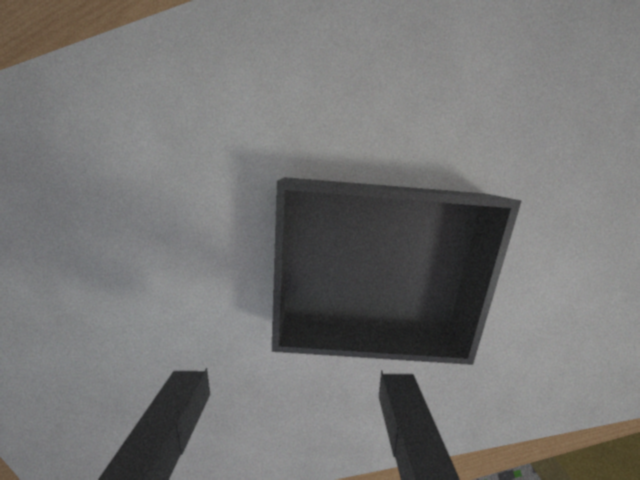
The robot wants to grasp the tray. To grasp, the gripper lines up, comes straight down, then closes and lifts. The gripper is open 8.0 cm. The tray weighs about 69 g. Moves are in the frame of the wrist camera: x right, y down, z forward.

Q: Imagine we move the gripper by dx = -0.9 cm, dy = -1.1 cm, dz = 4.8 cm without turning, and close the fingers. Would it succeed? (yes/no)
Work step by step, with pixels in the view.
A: Open fingertips: (225, 324) and (348, 326)
Their height above the table: 0.6 cm
Way in: a finger hits the tray at (352, 356).
Answer: no

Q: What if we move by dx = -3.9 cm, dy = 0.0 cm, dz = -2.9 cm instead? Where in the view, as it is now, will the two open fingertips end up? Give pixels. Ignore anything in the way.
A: (66, 424) and (289, 427)
